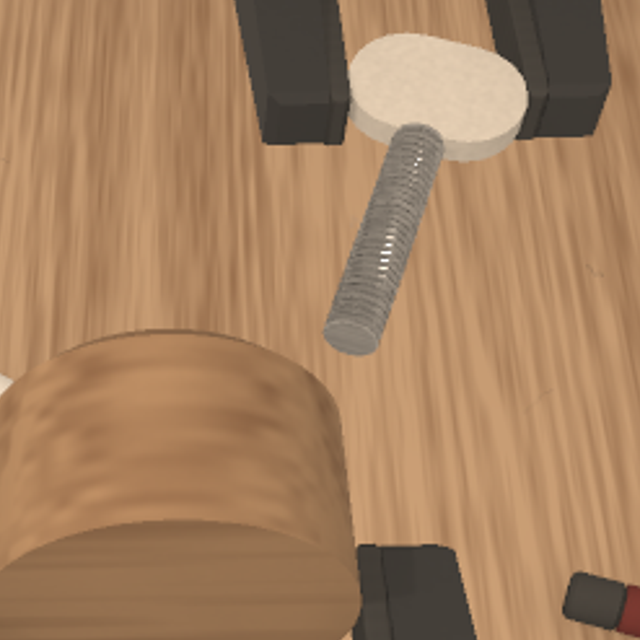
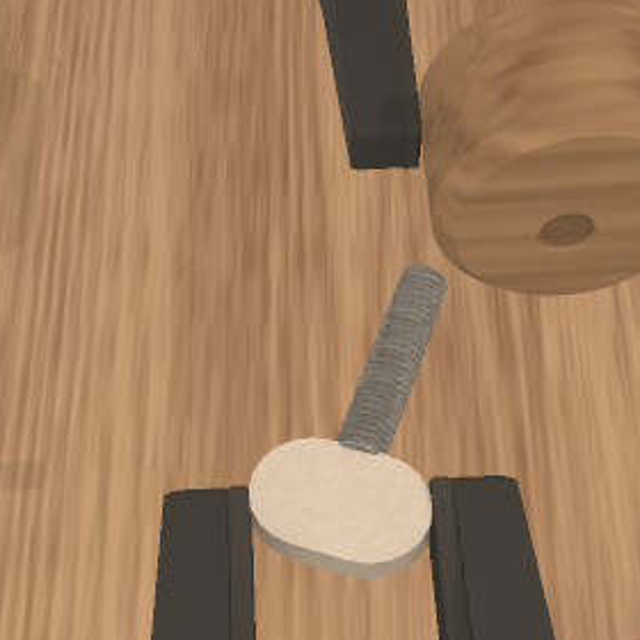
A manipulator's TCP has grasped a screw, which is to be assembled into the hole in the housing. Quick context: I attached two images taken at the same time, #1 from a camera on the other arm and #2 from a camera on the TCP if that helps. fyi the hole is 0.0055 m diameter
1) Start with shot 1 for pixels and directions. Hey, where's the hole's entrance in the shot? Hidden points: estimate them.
[168, 431]
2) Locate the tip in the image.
[350, 339]
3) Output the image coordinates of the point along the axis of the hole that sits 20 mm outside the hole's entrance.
[160, 248]
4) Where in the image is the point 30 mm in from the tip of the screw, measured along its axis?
[439, 83]
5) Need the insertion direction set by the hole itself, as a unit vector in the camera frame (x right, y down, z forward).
[0.00, 0.86, -0.52]
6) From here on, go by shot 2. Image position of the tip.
[424, 279]
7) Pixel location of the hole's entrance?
[567, 233]
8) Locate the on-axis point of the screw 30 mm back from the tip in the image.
[333, 524]
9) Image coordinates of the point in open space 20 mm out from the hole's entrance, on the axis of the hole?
[598, 394]
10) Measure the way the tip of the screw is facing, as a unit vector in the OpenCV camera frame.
[0.35, -0.78, 0.52]
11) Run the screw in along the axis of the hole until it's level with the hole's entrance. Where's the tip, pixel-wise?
[418, 224]
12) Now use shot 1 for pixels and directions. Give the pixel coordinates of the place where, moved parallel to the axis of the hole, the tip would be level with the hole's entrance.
[358, 409]
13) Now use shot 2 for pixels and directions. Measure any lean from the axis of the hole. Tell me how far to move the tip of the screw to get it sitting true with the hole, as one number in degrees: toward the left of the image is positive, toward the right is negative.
20°
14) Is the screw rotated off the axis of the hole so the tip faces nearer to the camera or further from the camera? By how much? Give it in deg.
further, 8°
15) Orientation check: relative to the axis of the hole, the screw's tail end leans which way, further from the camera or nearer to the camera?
nearer
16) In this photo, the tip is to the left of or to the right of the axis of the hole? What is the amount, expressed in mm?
left, 15 mm
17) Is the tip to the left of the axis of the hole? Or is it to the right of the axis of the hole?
left
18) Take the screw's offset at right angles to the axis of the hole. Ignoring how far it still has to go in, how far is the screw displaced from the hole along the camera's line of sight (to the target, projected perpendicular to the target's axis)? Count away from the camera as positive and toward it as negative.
-6 mm
